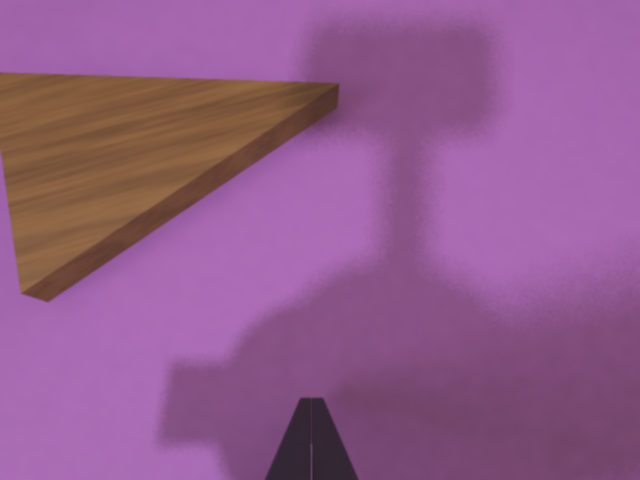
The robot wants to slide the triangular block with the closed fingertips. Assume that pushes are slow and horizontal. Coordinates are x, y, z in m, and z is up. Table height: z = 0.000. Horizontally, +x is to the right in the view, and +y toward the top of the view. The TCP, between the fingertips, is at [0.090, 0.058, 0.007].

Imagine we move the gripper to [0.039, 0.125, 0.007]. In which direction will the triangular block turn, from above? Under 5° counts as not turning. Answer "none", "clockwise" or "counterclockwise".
none
